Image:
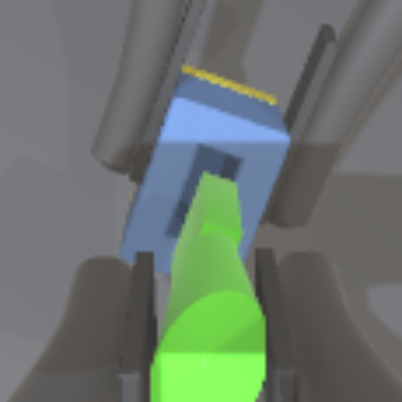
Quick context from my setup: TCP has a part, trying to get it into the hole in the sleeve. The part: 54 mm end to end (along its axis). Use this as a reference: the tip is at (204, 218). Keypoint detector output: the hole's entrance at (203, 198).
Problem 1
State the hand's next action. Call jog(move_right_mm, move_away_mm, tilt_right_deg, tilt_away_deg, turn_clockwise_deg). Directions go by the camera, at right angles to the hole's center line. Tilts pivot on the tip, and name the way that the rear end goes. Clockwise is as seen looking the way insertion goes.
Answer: jog(0.0, -0.1, 0, 0, 0)

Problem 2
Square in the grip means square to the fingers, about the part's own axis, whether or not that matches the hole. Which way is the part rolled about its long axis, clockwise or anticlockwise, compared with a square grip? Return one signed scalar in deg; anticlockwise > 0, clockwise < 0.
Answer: -21

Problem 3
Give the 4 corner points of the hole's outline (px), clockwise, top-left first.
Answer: (199, 146), (241, 160), (207, 249), (166, 236)

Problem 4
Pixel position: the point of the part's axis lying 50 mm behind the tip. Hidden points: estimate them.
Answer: (207, 356)

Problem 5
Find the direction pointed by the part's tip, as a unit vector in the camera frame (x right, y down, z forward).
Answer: [-0.02, -0.32, 0.95]

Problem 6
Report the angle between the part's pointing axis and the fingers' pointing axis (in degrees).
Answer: 0°

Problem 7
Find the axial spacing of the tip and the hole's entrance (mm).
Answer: 10.0 mm

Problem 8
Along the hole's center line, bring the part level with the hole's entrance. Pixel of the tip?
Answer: (203, 199)

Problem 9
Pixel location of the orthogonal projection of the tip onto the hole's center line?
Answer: (204, 217)
